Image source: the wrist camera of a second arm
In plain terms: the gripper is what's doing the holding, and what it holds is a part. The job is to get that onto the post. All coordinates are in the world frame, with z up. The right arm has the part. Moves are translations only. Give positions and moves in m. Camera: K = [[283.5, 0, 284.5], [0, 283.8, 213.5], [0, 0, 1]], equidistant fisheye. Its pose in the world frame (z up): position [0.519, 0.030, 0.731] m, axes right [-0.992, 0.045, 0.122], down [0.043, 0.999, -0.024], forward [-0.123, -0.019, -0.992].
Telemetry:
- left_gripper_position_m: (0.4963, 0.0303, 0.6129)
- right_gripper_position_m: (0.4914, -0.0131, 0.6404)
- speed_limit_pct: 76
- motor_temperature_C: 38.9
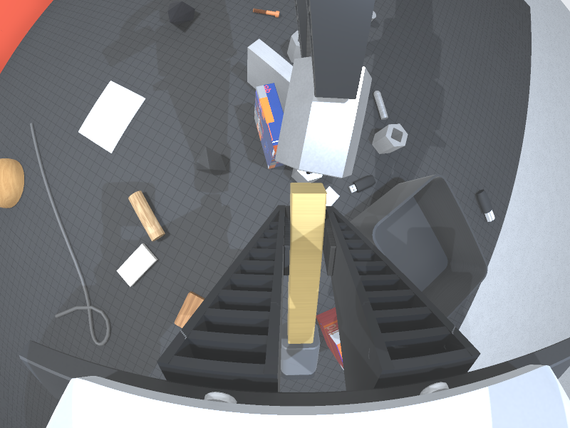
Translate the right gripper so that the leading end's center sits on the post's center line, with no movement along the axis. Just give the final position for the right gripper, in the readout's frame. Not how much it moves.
(0.4934, -0.0133, 0.6400)
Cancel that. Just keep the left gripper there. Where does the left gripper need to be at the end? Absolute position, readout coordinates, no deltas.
(0.4963, 0.0303, 0.6129)
